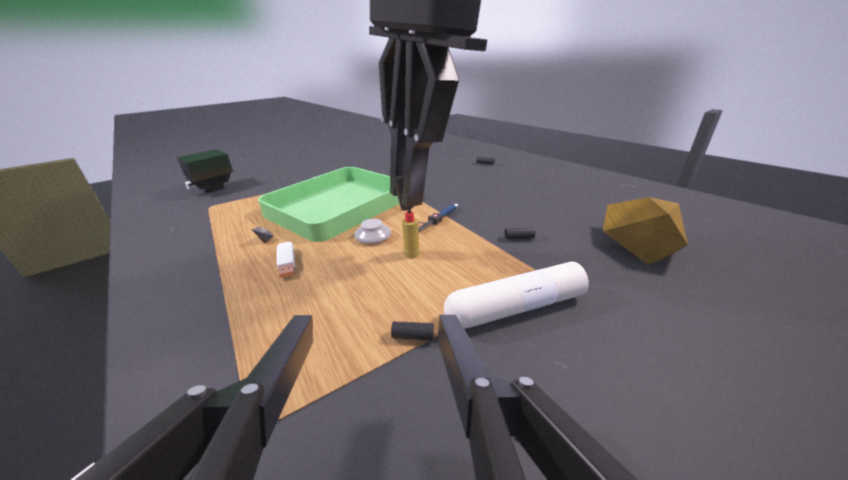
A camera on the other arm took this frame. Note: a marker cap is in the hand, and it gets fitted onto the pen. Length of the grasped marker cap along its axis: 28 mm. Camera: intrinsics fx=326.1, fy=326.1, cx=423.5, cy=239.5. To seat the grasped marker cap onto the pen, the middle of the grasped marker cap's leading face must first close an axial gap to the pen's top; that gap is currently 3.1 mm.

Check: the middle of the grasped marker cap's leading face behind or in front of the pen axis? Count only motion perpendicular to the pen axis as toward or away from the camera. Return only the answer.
In front
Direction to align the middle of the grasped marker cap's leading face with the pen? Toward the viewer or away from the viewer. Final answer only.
Away
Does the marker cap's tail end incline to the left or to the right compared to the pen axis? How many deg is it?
Left, 9 deg
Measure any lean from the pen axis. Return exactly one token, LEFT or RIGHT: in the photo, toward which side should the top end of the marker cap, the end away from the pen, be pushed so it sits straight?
RIGHT
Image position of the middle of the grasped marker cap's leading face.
(407,208)
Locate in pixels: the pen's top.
(409,207)
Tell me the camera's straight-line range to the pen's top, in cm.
29.4 cm
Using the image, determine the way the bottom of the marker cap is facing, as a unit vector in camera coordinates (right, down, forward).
[0.19, 0.86, 0.47]
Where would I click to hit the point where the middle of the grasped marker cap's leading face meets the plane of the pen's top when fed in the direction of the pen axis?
(407,211)
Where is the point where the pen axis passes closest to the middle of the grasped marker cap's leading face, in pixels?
(409,204)
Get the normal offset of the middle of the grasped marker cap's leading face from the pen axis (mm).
7.3 mm
